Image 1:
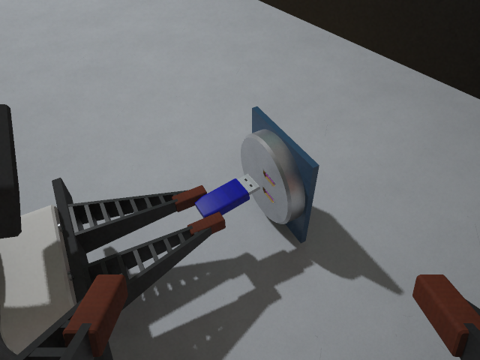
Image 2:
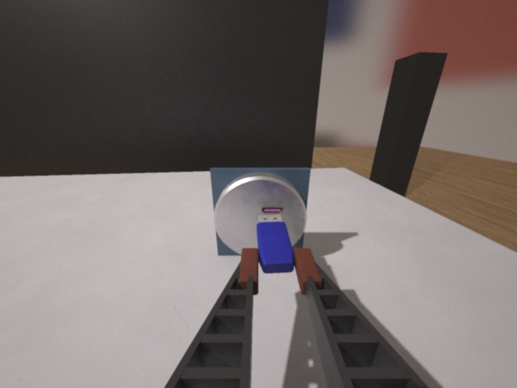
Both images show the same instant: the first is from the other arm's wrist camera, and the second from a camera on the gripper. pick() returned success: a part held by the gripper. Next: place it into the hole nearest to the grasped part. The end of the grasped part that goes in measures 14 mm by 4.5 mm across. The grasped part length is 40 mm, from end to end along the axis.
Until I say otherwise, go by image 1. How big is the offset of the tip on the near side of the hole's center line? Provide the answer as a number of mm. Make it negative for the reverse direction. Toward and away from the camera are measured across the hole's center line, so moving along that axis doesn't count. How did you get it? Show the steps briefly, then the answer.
Image 1: tip at (254, 181), hole at (268, 179)
Image 2: tip at (269, 217), hole at (272, 210)
Let g be the gap along the axis, d the offset away from image 1's camera, and s the offset downward in image 1
s ≈ -1.9 mm
In image 1 it looks 9.5 mm out along the axis: 0.92 g + 0.39 d = 9.5
In image 2 it looks -2.7 mm across the axis (right is positive): -0.76 d + 0.65 s = -2.7
Solving: g = 9.5 mm, d = 1.9 mm
So: -1.9
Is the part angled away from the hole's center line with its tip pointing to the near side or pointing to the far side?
Near side
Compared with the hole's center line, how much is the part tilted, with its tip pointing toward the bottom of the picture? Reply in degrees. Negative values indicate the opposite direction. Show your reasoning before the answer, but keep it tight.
Tip at (254, 181)
30 mm back along its center line: (214, 204)
If it were straight, that would be at (212, 198)
The difference has a component of 5.8 px toward the bottom of the picture
At about 1.6 px/mm, that's 5.8 / 1.6 = 3.6 mm
Its back end leans asin(3.6 / 30) = 7° that way, so its tip points toward the top of the picture
So: -7
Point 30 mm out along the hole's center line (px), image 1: (228, 195)
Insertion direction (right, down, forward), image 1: [0.88, -0.35, 0.31]
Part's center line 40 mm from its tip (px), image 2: (278, 268)
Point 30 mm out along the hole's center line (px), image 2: (276, 235)
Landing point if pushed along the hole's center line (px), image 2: (268, 210)
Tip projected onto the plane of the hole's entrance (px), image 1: (266, 176)
